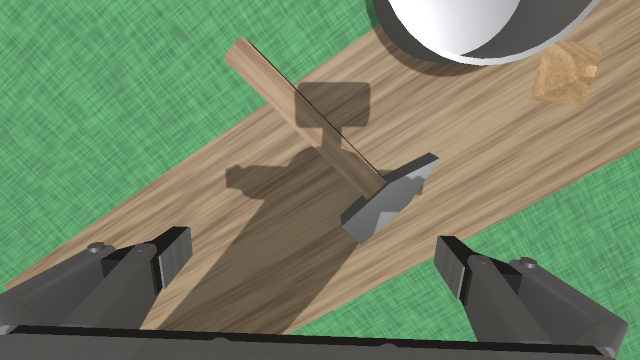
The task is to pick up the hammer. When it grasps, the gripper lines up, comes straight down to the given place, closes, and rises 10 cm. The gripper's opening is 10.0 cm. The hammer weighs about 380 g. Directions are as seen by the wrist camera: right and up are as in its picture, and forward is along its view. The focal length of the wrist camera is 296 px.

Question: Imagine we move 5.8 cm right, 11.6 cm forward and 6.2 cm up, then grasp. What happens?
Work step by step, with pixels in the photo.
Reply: Open fingertips: (326, 133) and (451, 137)
Their height above the table: 1.4 cm
Way in: a finger hits the hammer at (325, 142).
Answer: A finger hits the hammer on the way in.

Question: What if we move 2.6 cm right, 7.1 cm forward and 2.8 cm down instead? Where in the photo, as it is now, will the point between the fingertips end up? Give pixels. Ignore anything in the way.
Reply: (356, 264)

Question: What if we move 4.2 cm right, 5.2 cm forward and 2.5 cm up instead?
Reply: (387, 182)

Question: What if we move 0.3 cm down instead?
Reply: (313, 253)

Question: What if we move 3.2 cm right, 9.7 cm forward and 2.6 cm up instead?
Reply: (359, 181)
